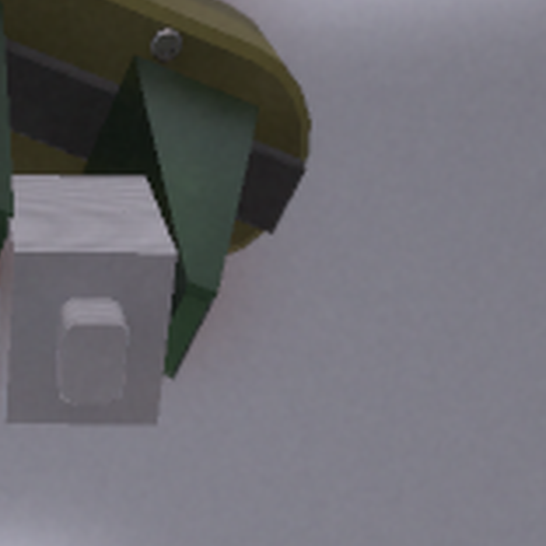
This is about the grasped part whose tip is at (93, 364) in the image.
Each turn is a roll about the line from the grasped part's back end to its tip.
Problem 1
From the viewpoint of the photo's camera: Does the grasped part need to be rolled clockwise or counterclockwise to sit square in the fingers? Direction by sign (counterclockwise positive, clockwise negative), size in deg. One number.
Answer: -20
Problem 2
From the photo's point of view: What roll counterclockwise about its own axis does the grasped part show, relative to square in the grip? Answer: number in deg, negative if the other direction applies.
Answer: +20
